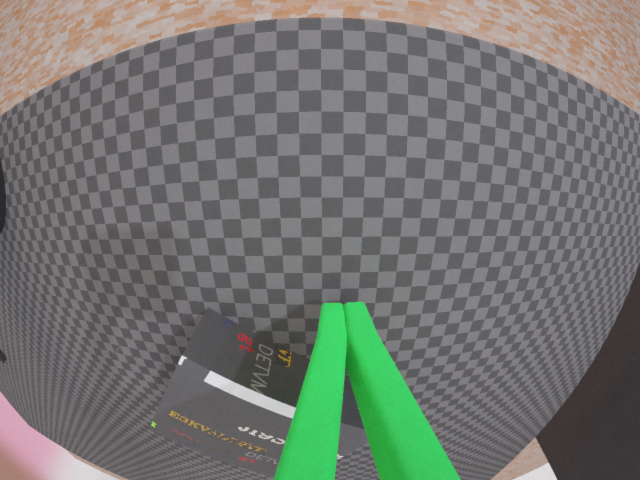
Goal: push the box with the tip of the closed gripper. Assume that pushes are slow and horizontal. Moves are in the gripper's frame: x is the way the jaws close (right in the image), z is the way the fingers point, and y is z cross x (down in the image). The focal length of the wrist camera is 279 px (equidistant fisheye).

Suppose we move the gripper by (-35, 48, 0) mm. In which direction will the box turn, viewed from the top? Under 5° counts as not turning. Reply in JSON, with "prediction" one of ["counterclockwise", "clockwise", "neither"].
{"prediction": "neither"}

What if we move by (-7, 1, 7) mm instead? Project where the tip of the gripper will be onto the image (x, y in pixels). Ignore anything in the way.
(327, 315)

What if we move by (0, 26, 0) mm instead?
(341, 362)

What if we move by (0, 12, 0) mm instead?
(342, 341)
